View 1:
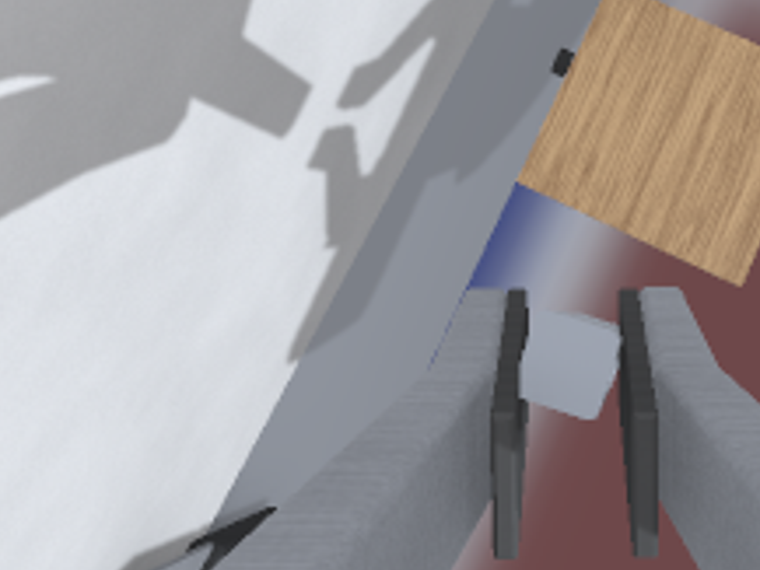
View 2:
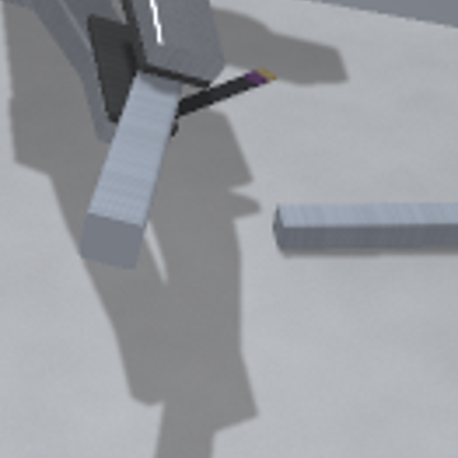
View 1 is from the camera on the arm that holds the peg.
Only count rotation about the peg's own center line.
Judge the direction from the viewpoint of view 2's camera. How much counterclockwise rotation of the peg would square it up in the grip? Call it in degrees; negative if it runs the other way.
-18
